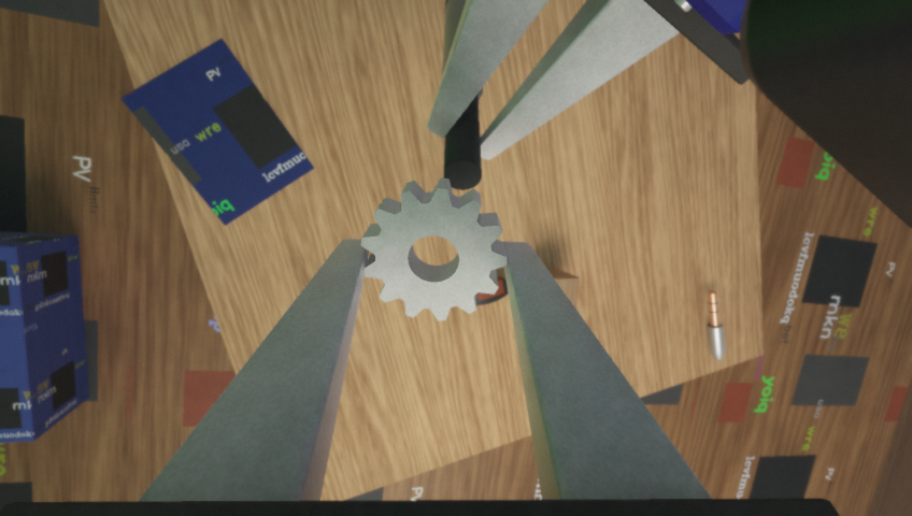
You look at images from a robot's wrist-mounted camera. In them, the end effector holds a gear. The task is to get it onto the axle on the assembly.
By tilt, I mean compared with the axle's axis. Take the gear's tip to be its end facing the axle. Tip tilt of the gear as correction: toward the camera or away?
As correction, the tip should be tilted 29° toward the camera.
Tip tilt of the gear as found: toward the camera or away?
As found, the tip is tilted 29° away from the camera.
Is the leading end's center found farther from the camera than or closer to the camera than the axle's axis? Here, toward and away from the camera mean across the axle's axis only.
Closer
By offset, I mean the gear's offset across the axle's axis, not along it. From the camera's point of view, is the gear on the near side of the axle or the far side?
The near side.
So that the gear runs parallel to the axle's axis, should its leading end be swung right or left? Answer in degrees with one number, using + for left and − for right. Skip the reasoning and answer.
2
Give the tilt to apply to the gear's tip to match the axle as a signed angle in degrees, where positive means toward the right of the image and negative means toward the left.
-2°
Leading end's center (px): [436, 244]
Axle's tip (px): [462, 176]
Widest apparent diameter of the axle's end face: 38 px
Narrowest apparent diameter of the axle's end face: 29 px
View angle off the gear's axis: 24°
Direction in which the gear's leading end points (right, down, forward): [0.04, -0.43, 0.90]
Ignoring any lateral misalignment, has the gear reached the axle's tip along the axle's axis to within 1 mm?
No
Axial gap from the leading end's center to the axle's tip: 32.4 mm
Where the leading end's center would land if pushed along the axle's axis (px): [439, 165]
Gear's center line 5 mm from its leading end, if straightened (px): [435, 258]
